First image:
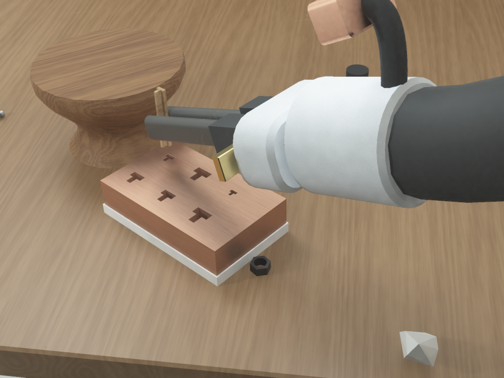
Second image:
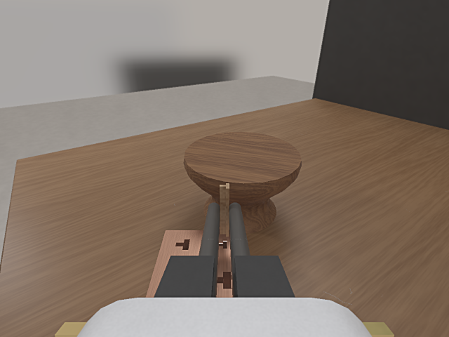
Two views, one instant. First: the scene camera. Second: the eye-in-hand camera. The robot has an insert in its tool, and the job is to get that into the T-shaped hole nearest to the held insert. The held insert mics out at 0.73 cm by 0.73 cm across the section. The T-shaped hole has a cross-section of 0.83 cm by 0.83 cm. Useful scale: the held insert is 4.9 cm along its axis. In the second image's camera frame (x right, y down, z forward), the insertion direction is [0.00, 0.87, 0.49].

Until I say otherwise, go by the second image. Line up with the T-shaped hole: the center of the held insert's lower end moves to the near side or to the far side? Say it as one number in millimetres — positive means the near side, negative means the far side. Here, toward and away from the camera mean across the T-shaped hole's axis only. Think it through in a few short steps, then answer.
The second image: leading end at (224,233), T-shaped hole at (222,244)
The first image: leading end at (165,145), T-shaped hole at (167,158)
Let g be the gap along the axis, d the offset away from the second image's camera, and s the offset to the right in the second image
s ≈ 1.9 mm
In the second image it looks 9.2 mm out along the axis: 0.69 g + 0.73 d = 9.2
In the first image it looks -0.8 mm across the axis (right is positive): -0.63 d + 0.78 s = -0.8
Solving: g = 9.5 mm, d = 3.6 mm
So: 3.6
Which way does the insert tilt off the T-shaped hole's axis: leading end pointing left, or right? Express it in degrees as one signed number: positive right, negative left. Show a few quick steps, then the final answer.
Leading end at (224,233)
30 mm back along its center line: (224,205)
If it were straight, that would be at (224,205)
The difference has a component of 0.0 px left
At about 1.25 px/mm, that's 0.0 / 1.25 = 0.0 mm
Its tail end leans asin(0.0 / 30) = 0° that way
So: 0
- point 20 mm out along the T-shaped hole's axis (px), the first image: (165,136)
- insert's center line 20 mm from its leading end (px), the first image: (162,123)
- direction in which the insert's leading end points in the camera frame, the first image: [0.03, 0.79, 0.61]
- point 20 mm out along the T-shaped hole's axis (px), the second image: (222,227)
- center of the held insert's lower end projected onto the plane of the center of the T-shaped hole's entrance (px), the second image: (224,241)
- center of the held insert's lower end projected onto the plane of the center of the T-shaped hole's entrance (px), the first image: (166,155)
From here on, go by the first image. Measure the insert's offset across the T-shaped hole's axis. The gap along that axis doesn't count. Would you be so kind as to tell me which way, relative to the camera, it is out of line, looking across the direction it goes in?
Away from the camera
